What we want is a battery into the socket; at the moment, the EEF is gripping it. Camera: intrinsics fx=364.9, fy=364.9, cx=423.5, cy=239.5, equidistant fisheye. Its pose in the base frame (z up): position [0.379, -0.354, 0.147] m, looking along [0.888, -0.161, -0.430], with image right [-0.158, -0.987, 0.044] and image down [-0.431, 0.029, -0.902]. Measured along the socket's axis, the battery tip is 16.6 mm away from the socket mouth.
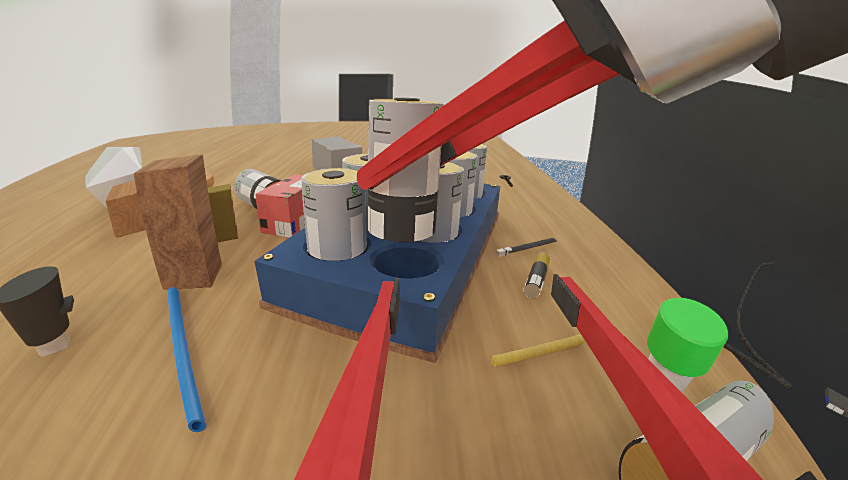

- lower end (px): (401, 228)
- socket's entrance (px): (406, 258)
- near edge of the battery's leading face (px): (401, 242)
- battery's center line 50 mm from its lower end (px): (405, 125)
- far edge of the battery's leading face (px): (402, 217)
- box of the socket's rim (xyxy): [373, 244, 439, 276]
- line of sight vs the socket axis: 61.5°
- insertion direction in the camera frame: [-0.04, 0.90, 0.43]
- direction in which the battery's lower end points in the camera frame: [-0.05, 0.91, 0.40]
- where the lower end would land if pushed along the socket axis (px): (401, 258)
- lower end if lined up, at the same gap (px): (407, 228)
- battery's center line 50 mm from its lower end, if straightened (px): (404, 125)
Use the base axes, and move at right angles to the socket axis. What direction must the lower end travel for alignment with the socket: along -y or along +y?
-y
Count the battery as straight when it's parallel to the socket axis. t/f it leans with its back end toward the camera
false
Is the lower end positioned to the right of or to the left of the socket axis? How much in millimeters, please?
left, 2.8 mm
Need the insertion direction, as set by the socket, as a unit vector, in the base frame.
[0.00, 0.00, -1.00]
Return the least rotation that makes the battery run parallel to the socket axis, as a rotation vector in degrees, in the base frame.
[-1, -2, 0]
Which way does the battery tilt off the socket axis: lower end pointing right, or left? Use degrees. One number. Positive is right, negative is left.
-0.7
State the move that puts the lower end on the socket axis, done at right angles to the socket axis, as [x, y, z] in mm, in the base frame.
[-0.3, -2.8, 0.0]
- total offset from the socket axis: 2.8 mm
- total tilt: 1.9°
